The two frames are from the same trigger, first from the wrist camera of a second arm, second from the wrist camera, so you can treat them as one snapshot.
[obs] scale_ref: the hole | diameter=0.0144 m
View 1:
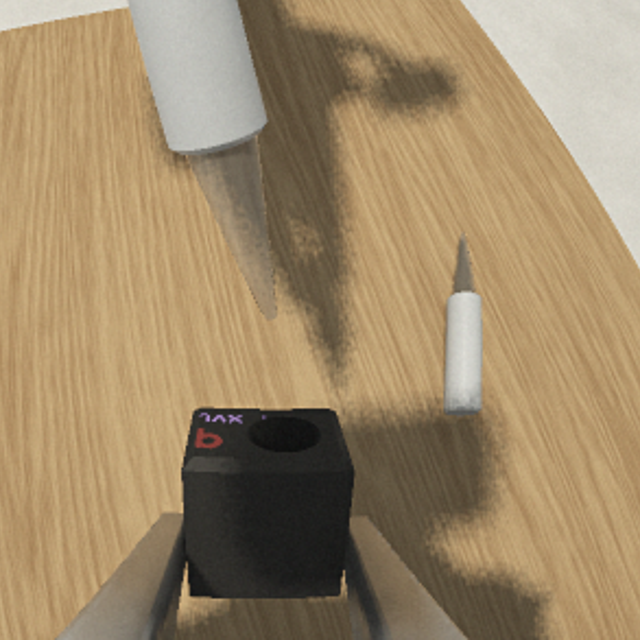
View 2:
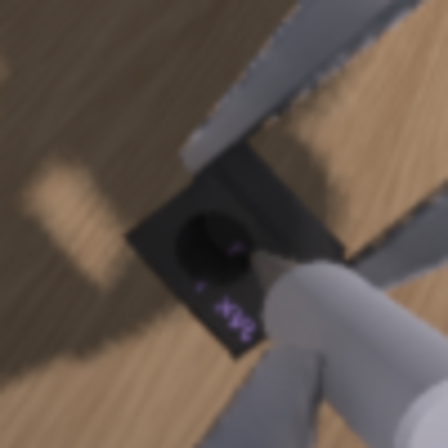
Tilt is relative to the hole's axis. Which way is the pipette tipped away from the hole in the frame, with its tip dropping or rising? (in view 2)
rising
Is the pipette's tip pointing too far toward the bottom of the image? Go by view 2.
No
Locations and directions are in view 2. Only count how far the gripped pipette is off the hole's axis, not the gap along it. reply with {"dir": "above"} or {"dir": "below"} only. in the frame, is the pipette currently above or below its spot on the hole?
{"dir": "above"}
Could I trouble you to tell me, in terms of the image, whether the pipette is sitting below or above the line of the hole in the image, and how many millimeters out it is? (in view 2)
Above, 5.6 mm
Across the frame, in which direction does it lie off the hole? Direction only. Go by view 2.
right
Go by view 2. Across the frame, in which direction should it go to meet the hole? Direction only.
left
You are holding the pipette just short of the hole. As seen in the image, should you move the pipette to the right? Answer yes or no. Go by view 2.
No
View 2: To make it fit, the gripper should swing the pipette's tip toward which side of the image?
Right
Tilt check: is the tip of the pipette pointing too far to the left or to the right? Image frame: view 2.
left
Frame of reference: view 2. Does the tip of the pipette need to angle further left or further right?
Further right
